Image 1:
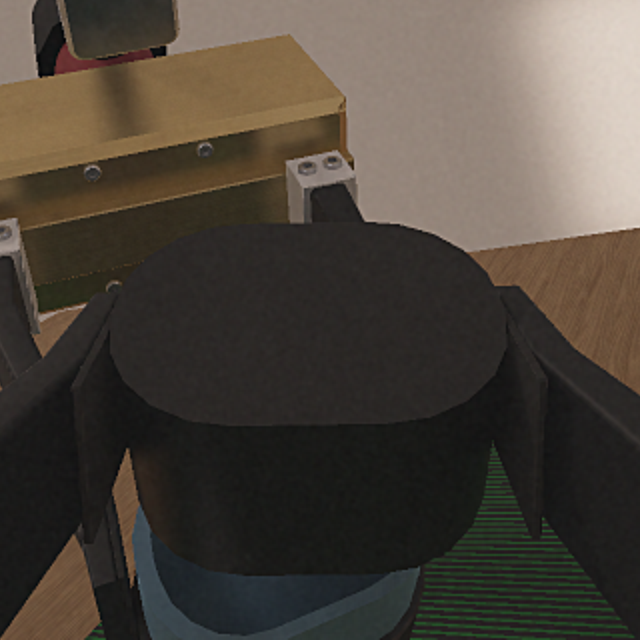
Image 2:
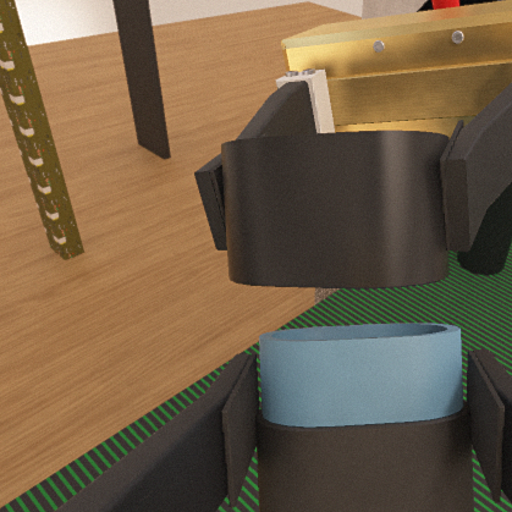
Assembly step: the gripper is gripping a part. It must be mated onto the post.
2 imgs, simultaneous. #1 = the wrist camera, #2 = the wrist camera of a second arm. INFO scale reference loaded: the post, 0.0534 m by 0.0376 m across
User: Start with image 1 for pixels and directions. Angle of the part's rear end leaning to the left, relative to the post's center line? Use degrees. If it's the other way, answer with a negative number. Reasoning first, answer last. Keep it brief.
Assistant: Leading end at (309, 459)
30 mm back along its center line: (307, 332)
If it were straight, that would be at (318, 352)
The difference has a component of 12.3 px to the left
At about 6.66 px/mm, that's 12.3 / 6.66 = 1.8 mm
Its rear end leans asin(1.8 / 30) = 3° that way, so its leading end points to the right
Final answer: 3
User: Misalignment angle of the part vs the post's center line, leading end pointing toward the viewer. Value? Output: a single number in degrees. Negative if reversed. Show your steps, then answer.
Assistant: Leading end at (309, 459)
30 mm back along its center line: (307, 332)
If it were straight, that would be at (318, 352)
The difference has a component of 19.8 px away from the viewer
At about 5.4 px/mm, that's 19.8 / 5.4 = 3.7 mm
Its rear end leans asin(3.7 / 30) = 7° that way, so its leading end points toward the viewer
Final answer: 7
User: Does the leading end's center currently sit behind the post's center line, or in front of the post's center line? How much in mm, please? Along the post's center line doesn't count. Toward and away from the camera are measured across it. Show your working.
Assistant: Image 1: leading end at (309, 459), post at (283, 520)
Image 2: leading end at (338, 275), post at (359, 331)
Let g be the gap along the axis, d the offset away from image 1's camera, and s the offset to the right in image 1
s ≈ 4.0 mm
In image 1 it looks 9.9 mm out along the axis: 0.45 g + 0.89 d - 0.02 s = 9.9
In image 2 it looks 15.0 mm out along the axis: 1.0 g - 0.09 d + 0.04 s = 15.0
Solving: g = 15.2 mm, d = 3.5 mm
Final answer: behind, 3.5 mm
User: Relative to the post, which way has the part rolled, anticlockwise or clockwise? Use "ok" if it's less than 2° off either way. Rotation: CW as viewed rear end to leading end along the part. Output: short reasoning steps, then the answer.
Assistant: Across its leading end, its midline runs from (139, 461) to (481, 456)
Matched to the post, that would run from (144, 521) to (457, 404)
So it's rolled about 23° clockwise
Final answer: clockwise
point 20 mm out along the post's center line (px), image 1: (286, 460)
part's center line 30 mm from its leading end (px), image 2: (335, 160)
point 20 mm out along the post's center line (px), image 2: (356, 257)
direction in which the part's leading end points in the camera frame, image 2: [0.03, 0.99, 0.14]
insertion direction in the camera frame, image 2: [0.04, 1.00, 0.00]
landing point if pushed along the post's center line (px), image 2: (341, 332)
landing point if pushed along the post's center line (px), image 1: (306, 503)
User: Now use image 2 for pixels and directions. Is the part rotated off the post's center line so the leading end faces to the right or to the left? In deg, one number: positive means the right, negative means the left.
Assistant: -1
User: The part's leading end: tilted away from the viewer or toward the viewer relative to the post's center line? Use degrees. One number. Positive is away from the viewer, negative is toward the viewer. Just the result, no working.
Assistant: 8
